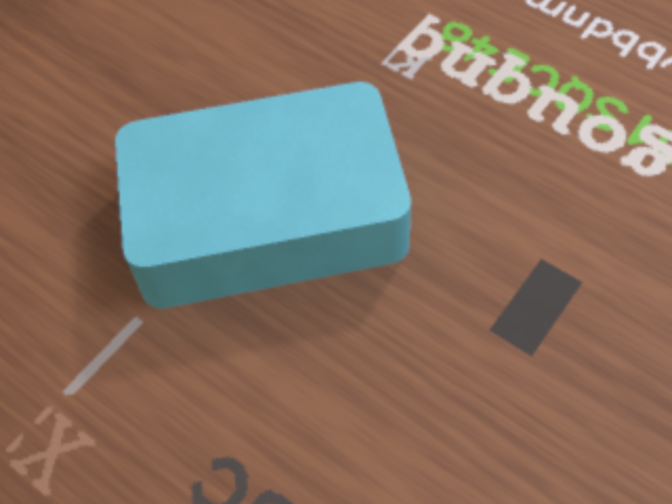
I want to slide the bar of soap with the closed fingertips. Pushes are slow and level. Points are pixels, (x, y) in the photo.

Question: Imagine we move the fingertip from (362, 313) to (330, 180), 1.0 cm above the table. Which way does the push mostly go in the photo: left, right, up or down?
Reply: up

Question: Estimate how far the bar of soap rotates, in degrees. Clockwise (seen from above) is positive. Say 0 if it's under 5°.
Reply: -37
